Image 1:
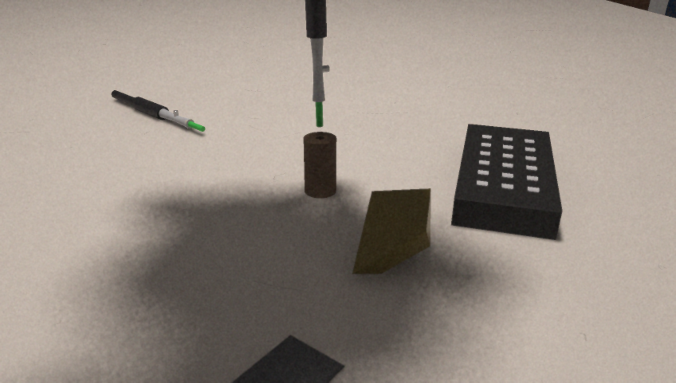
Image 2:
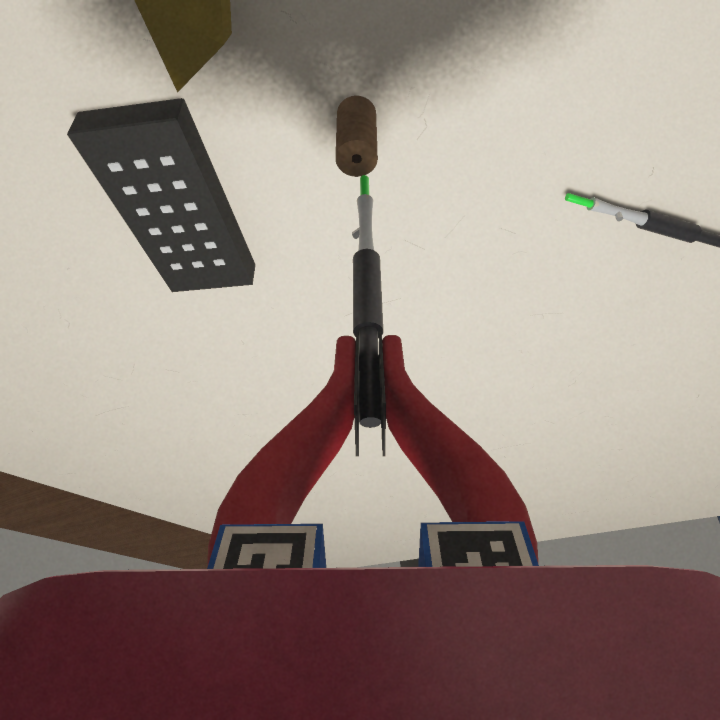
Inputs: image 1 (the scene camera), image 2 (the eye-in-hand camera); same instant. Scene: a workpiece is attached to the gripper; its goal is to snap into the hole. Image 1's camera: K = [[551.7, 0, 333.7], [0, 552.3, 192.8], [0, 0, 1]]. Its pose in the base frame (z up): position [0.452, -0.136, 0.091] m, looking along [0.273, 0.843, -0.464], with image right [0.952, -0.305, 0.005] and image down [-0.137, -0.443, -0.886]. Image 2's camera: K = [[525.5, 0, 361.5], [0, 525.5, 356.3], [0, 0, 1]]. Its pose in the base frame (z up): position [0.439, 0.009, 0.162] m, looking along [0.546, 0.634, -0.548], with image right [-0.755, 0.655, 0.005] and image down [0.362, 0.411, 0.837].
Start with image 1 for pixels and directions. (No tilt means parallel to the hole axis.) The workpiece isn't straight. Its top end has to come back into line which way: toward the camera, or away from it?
away
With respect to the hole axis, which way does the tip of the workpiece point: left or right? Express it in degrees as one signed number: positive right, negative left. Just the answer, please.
1
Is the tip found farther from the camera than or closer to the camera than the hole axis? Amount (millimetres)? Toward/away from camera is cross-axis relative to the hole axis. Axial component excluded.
Farther, 7 mm
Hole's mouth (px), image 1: (320, 137)
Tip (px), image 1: (319, 125)
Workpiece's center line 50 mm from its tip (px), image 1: (316, 21)
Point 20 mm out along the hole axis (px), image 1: (319, 97)
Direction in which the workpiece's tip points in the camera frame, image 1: [0.02, 0.87, 0.50]
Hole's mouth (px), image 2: (356, 159)
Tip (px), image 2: (364, 178)
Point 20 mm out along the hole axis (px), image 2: (356, 194)
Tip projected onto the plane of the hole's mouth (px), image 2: (364, 173)
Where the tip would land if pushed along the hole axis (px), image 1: (319, 132)
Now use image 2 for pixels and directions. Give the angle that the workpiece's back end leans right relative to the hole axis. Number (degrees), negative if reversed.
0
